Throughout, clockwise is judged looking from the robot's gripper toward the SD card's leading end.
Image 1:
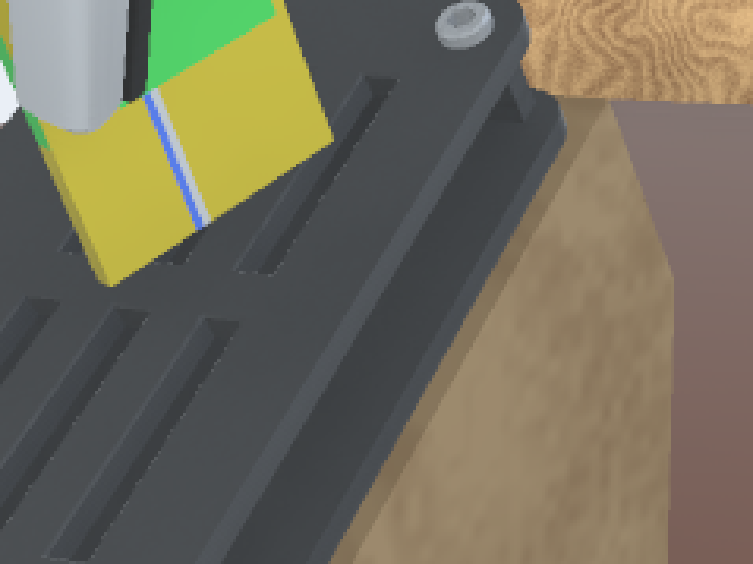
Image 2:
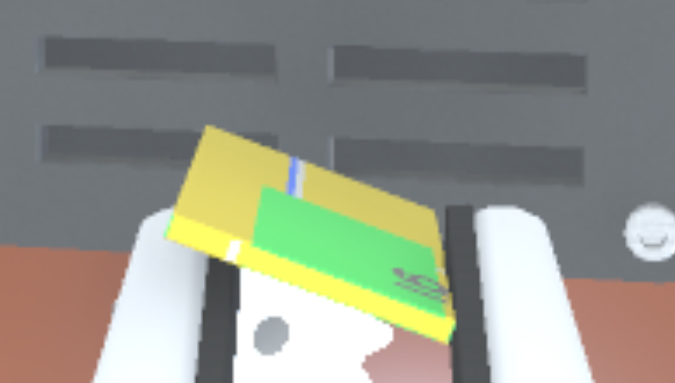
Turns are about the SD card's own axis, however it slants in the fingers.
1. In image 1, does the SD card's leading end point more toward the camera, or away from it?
Away

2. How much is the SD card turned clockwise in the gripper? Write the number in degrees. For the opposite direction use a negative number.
21

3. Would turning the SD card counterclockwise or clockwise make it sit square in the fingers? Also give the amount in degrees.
Counterclockwise, 21 deg
